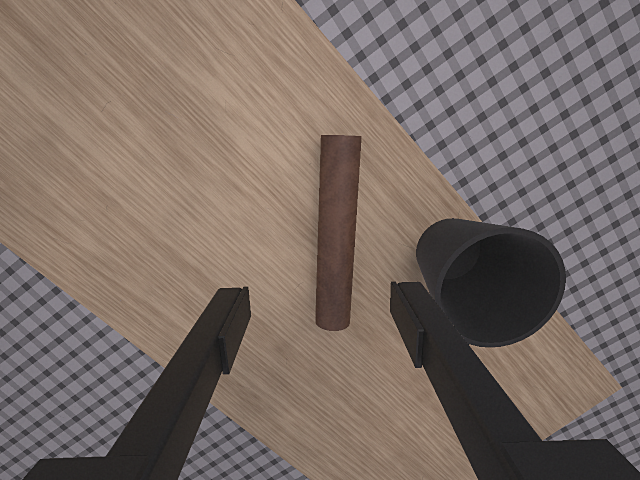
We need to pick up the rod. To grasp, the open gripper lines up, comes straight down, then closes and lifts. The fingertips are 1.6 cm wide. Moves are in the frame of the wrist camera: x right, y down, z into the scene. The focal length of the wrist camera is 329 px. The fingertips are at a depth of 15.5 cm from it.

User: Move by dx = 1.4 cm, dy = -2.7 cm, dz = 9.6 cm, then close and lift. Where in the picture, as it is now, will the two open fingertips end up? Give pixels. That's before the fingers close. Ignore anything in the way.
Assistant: [295, 241] and [382, 239]

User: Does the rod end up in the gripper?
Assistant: No.

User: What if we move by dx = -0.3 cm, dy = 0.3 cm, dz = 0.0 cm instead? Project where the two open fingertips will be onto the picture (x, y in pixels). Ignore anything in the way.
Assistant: [242, 307] and [382, 303]

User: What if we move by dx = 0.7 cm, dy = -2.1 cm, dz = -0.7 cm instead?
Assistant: [262, 257] and [408, 252]
